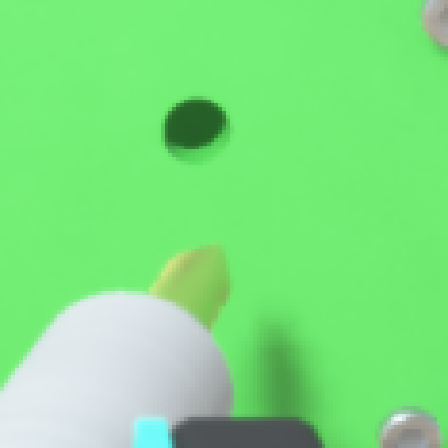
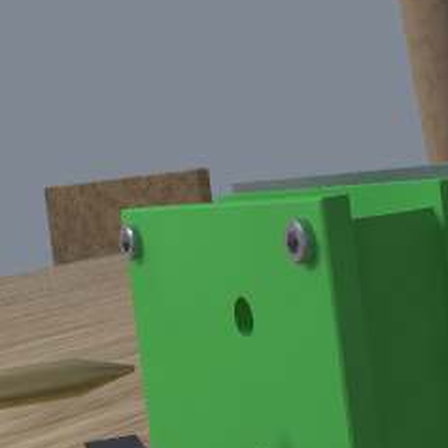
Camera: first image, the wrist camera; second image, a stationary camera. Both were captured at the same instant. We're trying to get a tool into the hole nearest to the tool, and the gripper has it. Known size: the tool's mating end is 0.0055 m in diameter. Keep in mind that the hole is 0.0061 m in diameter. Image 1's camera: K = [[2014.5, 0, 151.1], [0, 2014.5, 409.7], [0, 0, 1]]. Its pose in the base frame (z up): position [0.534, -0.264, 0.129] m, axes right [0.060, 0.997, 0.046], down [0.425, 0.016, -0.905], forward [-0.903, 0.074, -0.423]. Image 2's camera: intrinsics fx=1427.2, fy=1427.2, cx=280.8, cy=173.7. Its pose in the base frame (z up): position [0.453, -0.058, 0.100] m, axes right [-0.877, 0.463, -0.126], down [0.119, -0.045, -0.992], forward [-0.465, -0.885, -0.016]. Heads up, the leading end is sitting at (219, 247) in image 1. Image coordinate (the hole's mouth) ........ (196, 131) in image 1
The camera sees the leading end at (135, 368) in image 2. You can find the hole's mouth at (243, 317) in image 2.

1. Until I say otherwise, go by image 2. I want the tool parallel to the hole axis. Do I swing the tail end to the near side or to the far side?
Near side
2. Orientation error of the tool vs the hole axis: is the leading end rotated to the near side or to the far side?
Near side
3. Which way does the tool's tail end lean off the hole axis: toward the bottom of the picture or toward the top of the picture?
Up
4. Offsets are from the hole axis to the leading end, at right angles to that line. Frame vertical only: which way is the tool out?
Toward the bottom
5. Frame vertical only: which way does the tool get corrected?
Toward the top
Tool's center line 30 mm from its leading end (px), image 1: (127, 396)
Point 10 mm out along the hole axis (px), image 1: (206, 167)
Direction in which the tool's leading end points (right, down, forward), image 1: [0.24, -0.41, 0.88]
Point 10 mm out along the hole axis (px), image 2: (181, 329)
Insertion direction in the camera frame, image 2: [0.88, -0.12, 0.46]
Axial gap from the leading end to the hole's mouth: 18.0 mm
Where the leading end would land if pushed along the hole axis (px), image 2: (249, 345)
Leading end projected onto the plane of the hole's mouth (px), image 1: (200, 176)
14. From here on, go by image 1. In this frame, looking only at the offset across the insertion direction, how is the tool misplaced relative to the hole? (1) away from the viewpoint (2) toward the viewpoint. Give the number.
1
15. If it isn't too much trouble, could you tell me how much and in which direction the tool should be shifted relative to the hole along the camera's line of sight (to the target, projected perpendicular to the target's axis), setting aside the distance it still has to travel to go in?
4.2 mm toward the camera
